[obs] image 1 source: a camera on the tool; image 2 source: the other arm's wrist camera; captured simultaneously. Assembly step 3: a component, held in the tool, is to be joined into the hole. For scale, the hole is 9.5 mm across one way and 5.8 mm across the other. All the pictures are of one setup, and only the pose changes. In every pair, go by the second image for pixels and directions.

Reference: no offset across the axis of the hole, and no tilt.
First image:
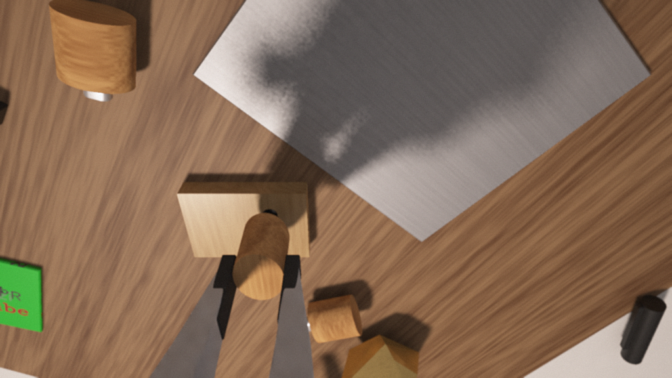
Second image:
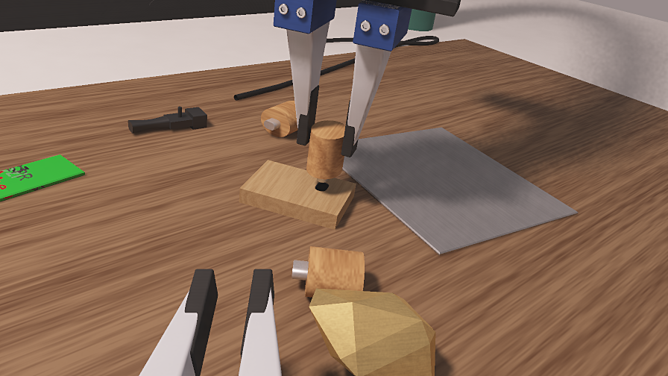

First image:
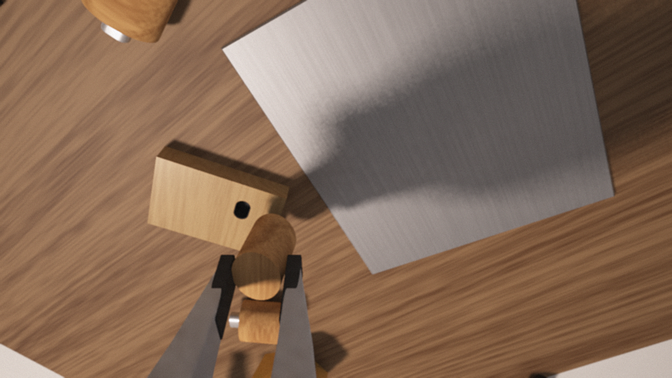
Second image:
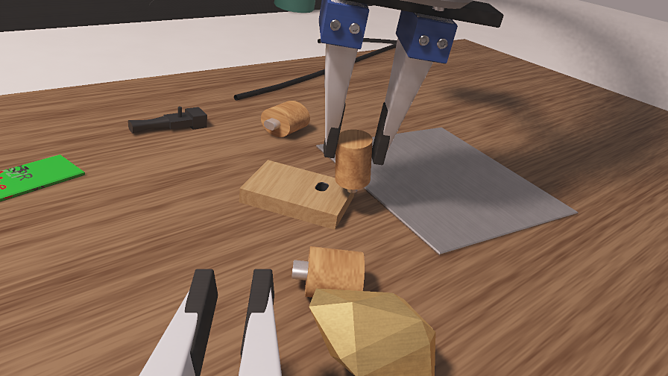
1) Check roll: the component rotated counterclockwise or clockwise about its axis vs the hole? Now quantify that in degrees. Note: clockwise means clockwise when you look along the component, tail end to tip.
Counterclockwise, 14°
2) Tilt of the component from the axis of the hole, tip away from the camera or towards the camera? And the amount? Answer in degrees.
Towards, 1°
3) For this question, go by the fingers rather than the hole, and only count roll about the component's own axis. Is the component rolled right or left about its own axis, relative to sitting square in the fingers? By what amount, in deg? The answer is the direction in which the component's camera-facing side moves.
Left, 7°
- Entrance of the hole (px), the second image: (321, 186)

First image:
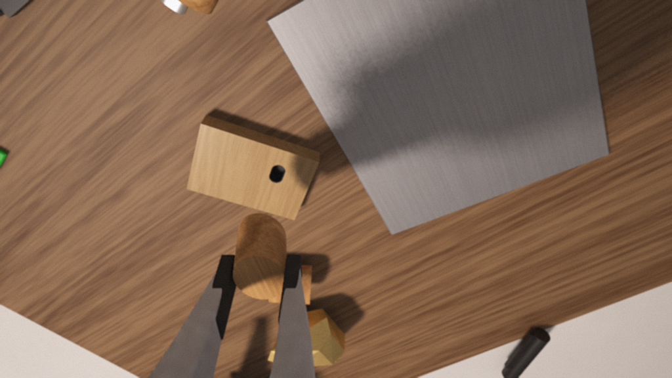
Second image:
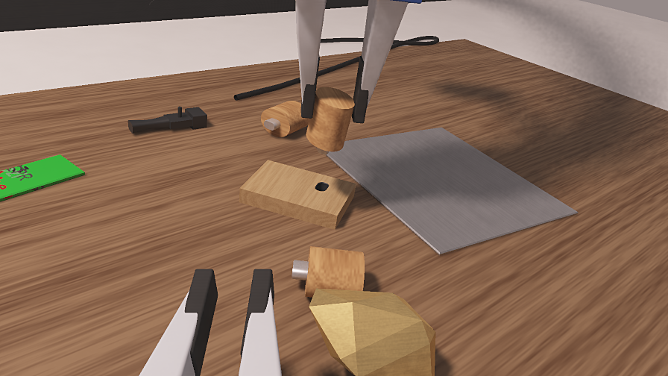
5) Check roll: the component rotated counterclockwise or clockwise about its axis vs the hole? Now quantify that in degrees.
Counterclockwise, 33°
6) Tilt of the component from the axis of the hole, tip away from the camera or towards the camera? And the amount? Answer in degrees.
Away, 1°
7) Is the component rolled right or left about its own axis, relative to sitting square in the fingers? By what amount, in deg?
Right, 12°
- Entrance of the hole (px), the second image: (321, 186)

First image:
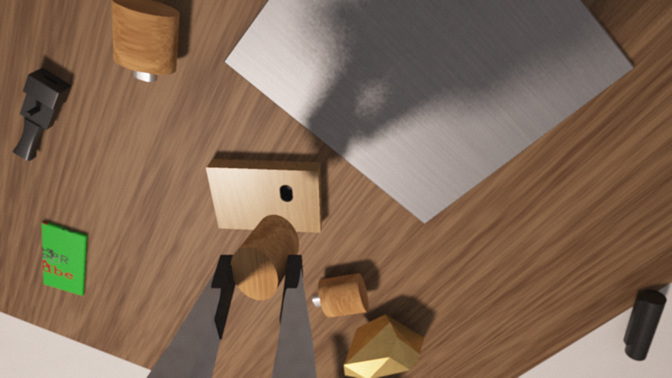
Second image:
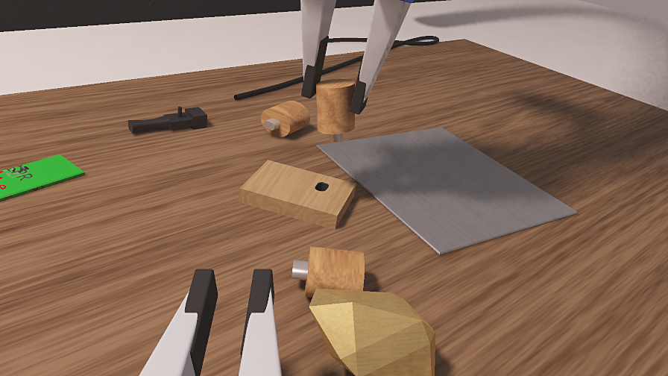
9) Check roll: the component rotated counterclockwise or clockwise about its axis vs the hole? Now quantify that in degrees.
Clockwise, 1°
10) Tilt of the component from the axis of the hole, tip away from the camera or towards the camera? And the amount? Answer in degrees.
Towards, 8°
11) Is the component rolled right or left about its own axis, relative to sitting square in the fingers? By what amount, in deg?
Left, 1°
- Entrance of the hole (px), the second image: (321, 186)

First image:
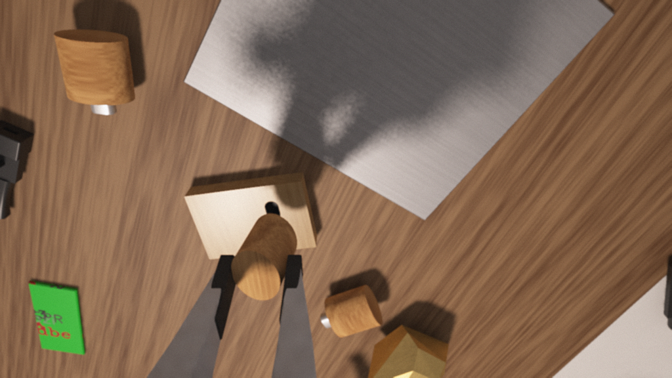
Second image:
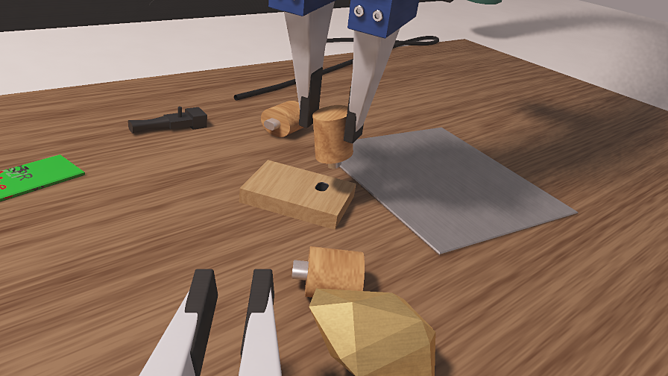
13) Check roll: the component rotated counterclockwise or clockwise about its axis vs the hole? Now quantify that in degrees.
Clockwise, 7°
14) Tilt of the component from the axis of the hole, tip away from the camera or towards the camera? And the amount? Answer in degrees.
Towards, 3°
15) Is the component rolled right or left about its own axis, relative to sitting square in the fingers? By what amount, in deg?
Right, 2°
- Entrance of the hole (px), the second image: (321, 186)

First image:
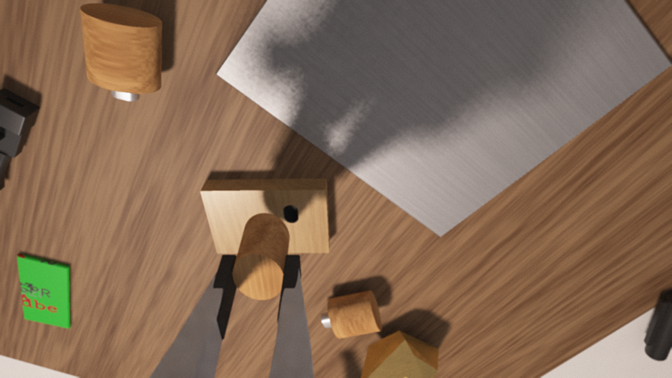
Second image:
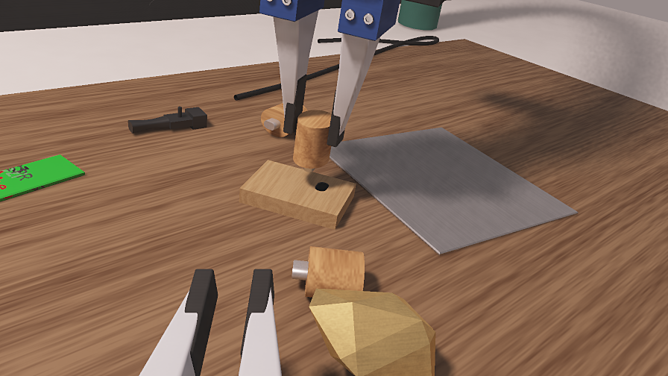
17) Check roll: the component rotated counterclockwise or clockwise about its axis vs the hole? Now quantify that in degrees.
Clockwise, 2°
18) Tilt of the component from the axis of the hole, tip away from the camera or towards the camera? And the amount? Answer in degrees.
Away, 1°
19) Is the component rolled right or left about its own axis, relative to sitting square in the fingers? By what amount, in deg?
0°
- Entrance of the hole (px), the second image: (321, 186)
